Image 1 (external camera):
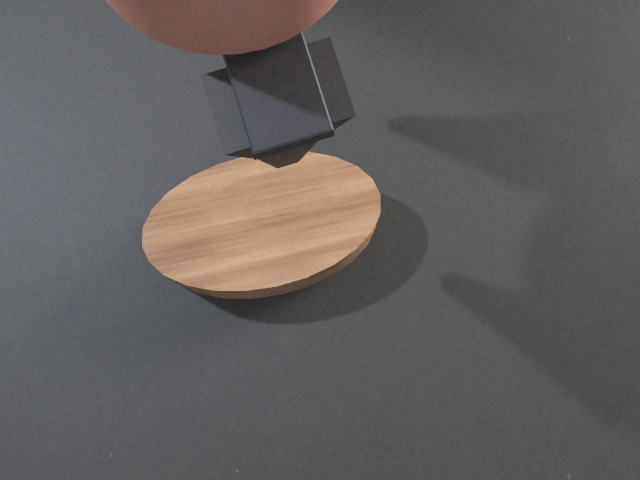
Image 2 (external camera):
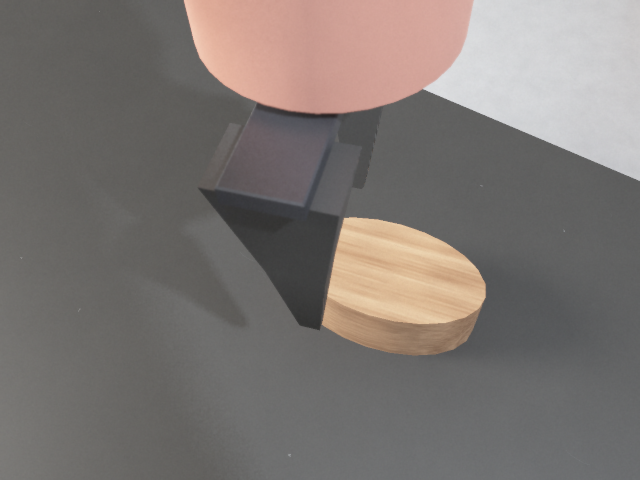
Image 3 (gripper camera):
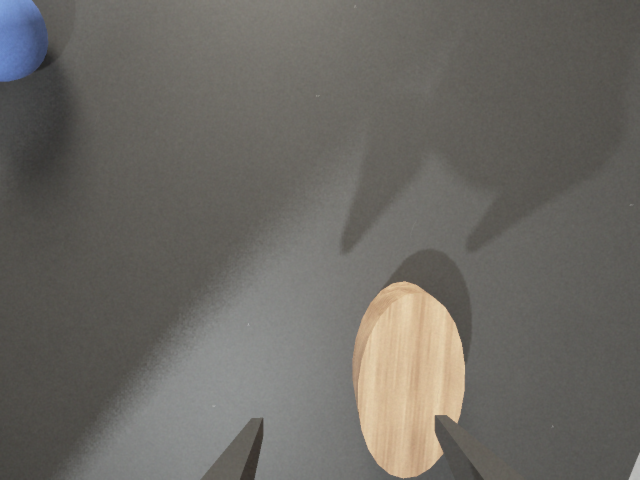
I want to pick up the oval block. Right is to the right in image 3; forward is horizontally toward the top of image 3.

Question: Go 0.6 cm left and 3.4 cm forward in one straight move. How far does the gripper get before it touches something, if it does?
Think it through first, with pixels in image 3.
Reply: Path of the gripper's tip: [348, 424] to [334, 337]
Height above the table: 10.8 cm to 10.8 cm
Nothing is in the way.
Answer: All the way
